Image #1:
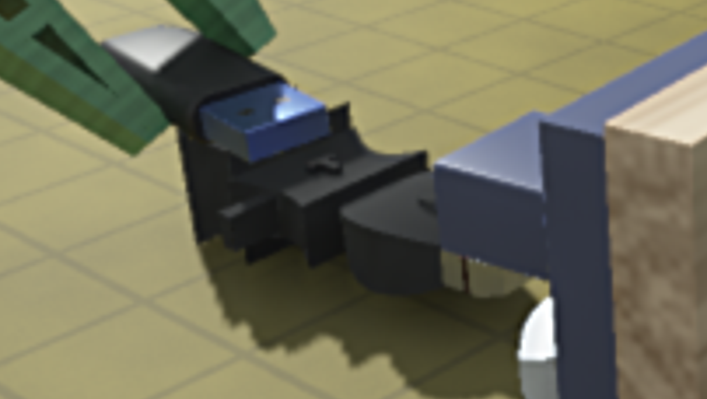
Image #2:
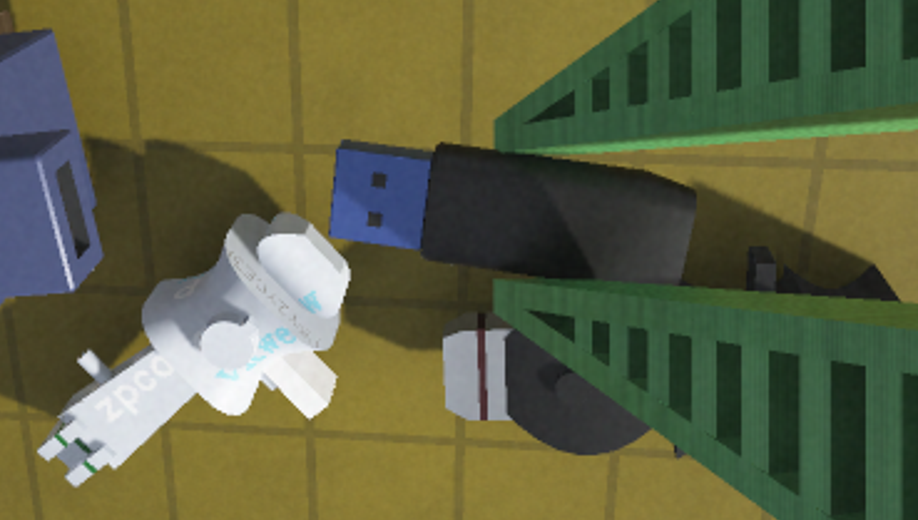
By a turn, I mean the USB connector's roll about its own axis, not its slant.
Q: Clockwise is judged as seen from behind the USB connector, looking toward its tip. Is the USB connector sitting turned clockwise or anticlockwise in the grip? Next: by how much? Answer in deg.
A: 21° anticlockwise

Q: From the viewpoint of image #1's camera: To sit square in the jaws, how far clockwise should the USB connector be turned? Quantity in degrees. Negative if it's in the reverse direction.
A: -21

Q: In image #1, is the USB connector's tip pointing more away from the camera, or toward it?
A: toward
